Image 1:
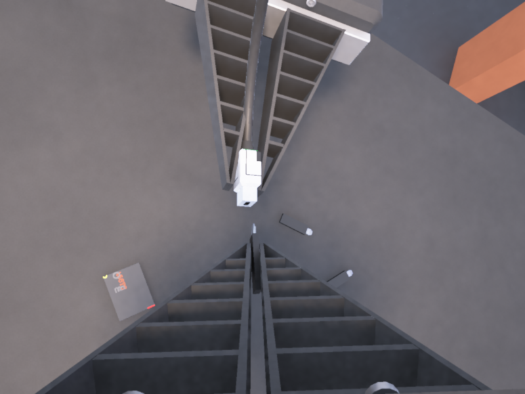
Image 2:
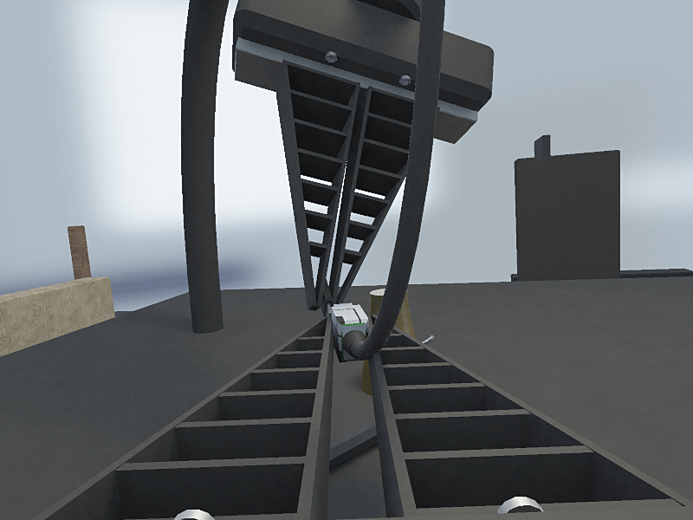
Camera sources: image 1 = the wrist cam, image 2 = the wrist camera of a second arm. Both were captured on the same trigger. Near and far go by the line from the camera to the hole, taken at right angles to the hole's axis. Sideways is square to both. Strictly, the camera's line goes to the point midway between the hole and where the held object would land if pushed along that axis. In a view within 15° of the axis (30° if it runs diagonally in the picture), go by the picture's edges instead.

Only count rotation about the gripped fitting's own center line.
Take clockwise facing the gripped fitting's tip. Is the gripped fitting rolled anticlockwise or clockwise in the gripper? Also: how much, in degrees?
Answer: 10° anticlockwise
